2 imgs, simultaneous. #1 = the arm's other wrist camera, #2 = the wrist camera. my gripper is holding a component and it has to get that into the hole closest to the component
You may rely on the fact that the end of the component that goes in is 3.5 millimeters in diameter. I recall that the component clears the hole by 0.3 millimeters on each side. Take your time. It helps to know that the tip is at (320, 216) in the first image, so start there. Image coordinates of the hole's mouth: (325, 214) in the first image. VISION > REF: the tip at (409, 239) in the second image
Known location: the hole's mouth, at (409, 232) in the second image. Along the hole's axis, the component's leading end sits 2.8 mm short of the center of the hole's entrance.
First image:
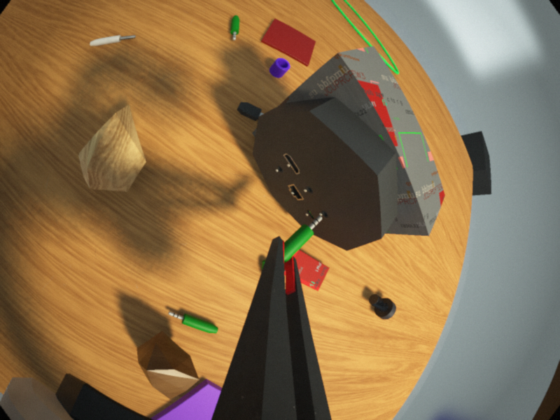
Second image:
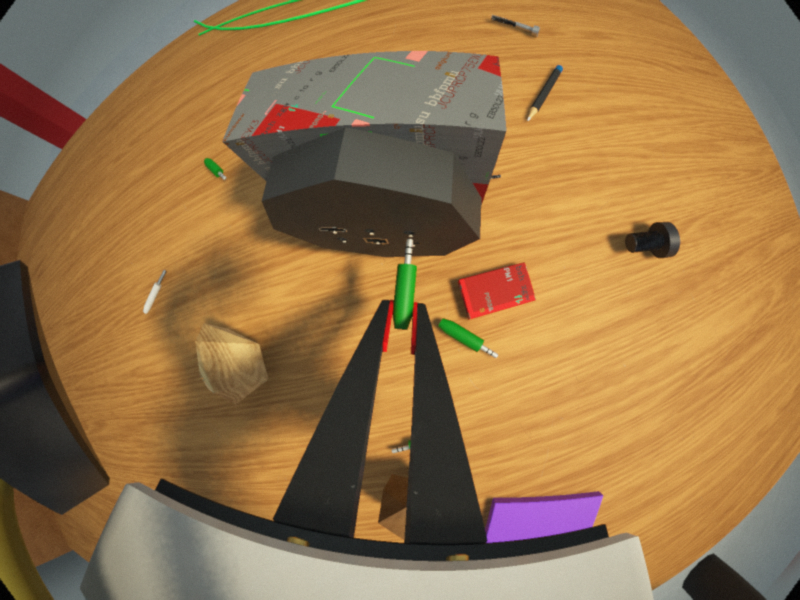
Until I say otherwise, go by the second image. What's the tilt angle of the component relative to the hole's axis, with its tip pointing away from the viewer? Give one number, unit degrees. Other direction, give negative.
0
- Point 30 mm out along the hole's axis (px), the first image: (296, 243)
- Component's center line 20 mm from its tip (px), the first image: (302, 235)
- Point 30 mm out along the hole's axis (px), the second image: (403, 290)
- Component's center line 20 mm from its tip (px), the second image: (406, 277)
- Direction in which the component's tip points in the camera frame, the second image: [0.10, -0.99, 0.09]
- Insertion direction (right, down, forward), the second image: [0.10, -0.99, 0.09]
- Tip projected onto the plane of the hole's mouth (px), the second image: (410, 234)
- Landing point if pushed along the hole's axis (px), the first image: (323, 214)
